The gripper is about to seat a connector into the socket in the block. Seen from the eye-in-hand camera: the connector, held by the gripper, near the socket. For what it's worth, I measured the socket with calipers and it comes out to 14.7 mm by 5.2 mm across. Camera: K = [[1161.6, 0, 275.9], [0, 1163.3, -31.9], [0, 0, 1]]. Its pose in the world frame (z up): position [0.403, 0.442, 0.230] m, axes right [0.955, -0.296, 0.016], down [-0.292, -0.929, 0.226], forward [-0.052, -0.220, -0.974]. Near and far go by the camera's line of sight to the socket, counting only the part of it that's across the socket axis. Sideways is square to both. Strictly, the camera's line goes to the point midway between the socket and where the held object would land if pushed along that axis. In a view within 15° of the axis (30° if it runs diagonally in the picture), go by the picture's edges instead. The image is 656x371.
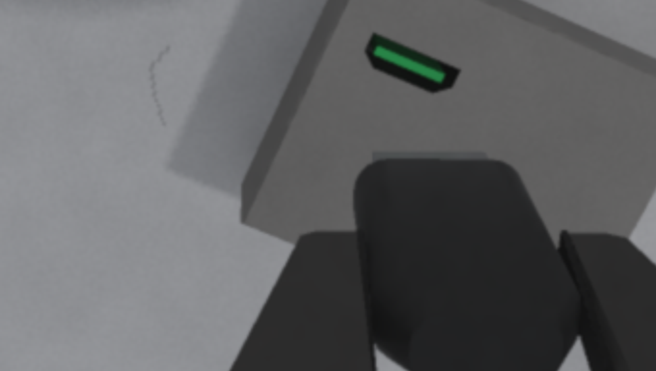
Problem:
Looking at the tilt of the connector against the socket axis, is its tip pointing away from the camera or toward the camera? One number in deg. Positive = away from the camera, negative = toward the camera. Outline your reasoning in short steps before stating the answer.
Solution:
If it were straight, the connector would be seen about 24° from end-on
It's seen about 23° from end-on
Its rear end leans 24 - 23 = 1° toward the camera, so its tip points away from the camera
Answer: +1
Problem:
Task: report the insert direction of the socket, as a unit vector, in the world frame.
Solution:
[0.00, 0.00, -1.00]
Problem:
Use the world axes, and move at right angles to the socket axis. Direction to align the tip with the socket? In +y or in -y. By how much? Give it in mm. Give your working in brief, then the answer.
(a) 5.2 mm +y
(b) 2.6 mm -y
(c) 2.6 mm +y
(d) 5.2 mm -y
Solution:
Move right ≈ 2.7 mm, along [1.00, 0.08, 0.00]
Move away from the camera ≈ -2.4 mm, along [0.08, -1.00, 0.00]
y: 2.7 × 0.08 + -2.4 × -1.0 = 2.6 mm
Answer: c
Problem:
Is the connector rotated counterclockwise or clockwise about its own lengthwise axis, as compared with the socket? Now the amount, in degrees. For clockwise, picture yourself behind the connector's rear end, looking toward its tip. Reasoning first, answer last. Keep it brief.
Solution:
Across its tip, its midline runs from (372, 167) to (484, 168)
Matched to the socket, that would run from (377, 146) to (478, 189)
So it's rolled about 24° counterclockwise
Answer: counterclockwise, 24°
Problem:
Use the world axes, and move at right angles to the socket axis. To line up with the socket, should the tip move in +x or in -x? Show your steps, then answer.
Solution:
Move right ≈ 2.7 mm, along [1.00, 0.08, 0.00]
Move away from the camera ≈ -2.4 mm, along [0.08, -1.00, 0.00]
x: 2.7 × 1.0 + -2.4 × 0.08 = 2.5 mm
Answer: +x
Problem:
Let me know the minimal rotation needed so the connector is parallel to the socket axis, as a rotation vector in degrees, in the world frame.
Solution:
[1, 1, 0]
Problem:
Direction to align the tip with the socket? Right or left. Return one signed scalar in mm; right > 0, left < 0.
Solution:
+2.7
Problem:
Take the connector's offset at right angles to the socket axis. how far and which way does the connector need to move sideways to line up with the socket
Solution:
2.7 mm right
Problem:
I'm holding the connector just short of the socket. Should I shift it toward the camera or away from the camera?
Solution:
I should shift it toward the camera.
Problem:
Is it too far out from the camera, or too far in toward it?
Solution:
Too far out from the camera, 2.4 mm.
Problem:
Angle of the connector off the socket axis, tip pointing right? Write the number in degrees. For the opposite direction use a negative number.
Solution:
+1
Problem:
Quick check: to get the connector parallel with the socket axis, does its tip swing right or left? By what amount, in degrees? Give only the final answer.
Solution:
left, 1°
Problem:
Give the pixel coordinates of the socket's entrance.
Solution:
(410, 66)
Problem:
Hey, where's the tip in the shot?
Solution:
(428, 168)
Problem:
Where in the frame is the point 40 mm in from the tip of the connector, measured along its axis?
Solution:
(481, 336)
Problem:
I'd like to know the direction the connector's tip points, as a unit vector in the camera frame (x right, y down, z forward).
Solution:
[0.01, -0.22, 0.98]
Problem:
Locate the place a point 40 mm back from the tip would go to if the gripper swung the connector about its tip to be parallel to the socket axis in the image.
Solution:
(491, 340)
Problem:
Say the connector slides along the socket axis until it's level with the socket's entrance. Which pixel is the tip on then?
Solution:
(398, 86)
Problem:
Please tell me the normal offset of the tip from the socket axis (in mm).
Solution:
3.7 mm
